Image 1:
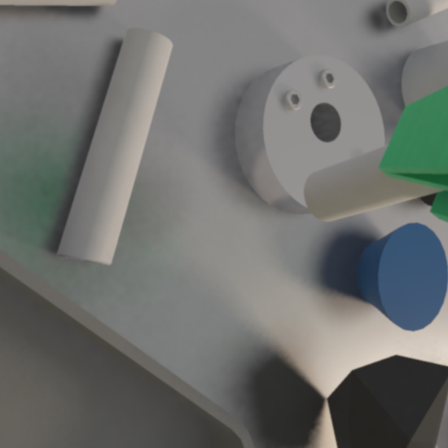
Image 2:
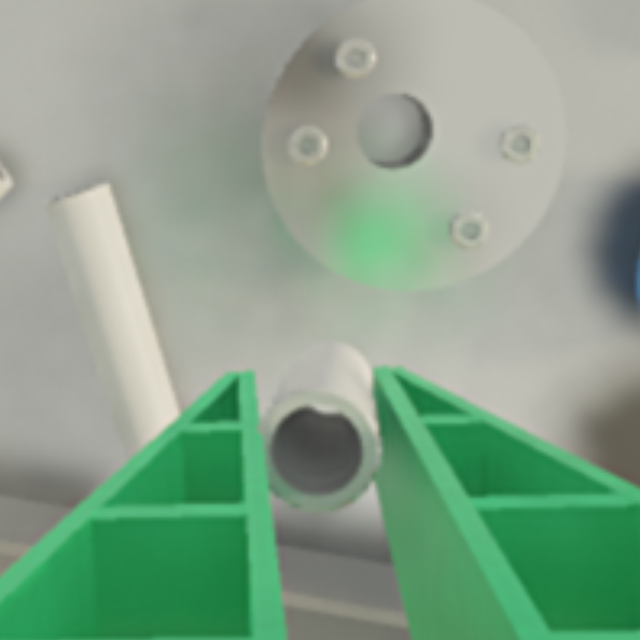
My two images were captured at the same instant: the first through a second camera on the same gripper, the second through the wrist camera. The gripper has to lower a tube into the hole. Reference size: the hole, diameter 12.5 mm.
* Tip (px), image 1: (324, 195)
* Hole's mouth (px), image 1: (326, 122)
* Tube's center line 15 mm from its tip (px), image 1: (369, 181)
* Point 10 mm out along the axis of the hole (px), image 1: (347, 118)
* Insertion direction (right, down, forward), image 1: [-0.67, 0.11, 0.73]
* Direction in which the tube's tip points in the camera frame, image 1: [-0.67, 0.28, 0.69]
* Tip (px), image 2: (330, 382)
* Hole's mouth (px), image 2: (394, 131)
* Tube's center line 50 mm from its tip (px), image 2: (319, 437)
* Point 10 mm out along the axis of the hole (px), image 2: (401, 134)
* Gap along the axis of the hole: 31 mm
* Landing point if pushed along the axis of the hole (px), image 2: (321, 334)
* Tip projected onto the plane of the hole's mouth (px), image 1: (250, 200)

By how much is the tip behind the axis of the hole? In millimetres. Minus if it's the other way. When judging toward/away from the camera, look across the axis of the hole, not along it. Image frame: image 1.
-31

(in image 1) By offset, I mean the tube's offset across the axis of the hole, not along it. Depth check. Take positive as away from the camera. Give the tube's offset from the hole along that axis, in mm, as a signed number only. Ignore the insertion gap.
-31

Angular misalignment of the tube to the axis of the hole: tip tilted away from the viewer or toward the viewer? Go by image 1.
Toward

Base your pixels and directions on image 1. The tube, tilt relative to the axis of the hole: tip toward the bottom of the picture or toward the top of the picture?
Down

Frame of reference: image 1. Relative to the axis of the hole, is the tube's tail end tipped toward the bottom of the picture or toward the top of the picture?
Up
